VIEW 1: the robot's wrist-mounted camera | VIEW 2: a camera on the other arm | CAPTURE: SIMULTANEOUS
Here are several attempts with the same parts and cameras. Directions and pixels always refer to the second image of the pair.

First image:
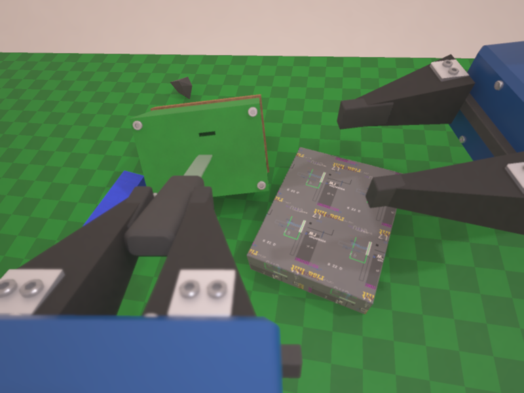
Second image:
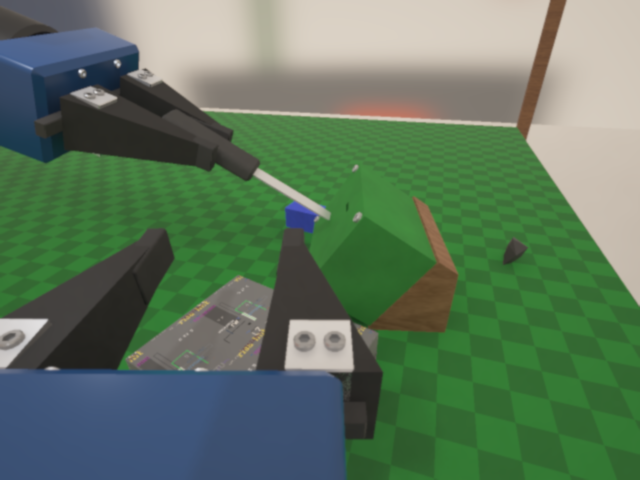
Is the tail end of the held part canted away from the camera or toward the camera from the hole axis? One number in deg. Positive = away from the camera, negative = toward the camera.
+2
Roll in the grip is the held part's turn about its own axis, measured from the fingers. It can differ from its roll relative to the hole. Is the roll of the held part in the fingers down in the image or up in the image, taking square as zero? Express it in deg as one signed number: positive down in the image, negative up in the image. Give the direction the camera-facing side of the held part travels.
0
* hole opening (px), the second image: [347, 207]

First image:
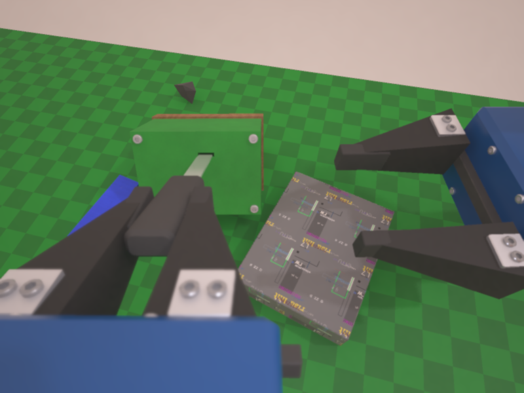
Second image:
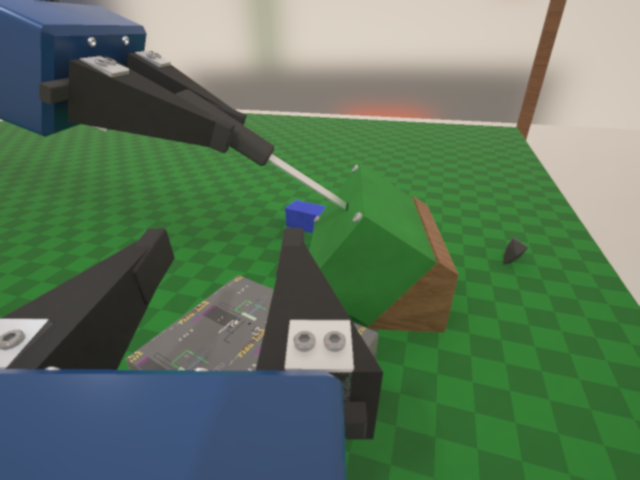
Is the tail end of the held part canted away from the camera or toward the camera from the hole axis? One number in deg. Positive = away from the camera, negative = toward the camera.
0
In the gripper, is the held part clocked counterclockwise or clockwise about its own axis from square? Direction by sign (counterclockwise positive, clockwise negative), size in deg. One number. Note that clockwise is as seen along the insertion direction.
0
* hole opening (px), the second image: [347, 207]

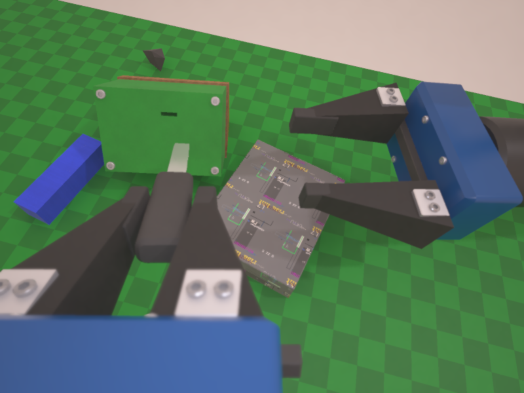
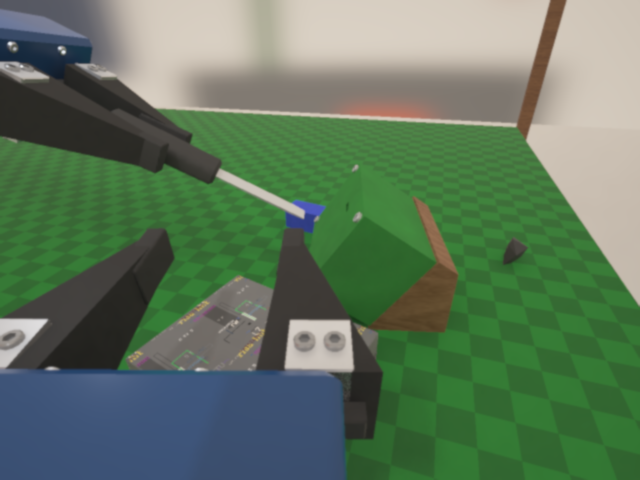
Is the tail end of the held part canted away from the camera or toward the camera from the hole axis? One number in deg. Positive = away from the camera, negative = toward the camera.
-4
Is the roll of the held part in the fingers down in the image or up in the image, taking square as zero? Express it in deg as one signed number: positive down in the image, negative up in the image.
+7
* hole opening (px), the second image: [347, 207]

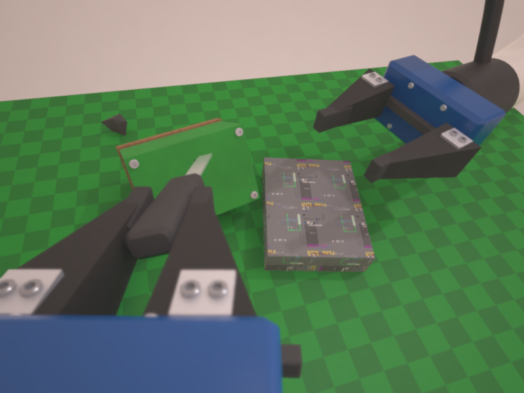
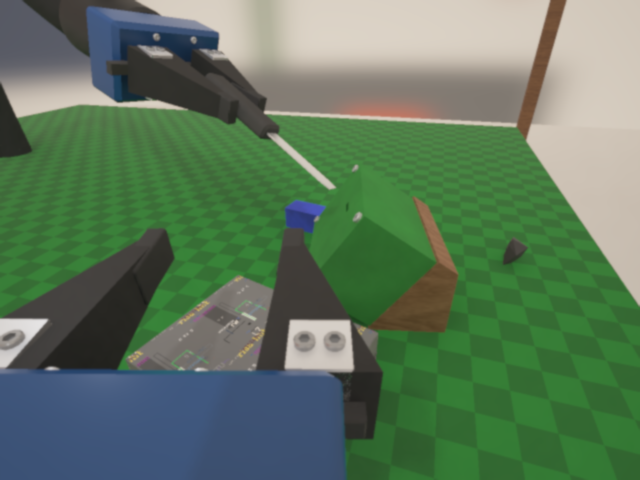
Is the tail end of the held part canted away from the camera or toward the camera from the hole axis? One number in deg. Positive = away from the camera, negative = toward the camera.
+26
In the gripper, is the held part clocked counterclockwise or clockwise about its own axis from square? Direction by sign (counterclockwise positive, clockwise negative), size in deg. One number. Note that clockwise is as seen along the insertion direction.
+13
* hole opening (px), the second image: [347, 207]
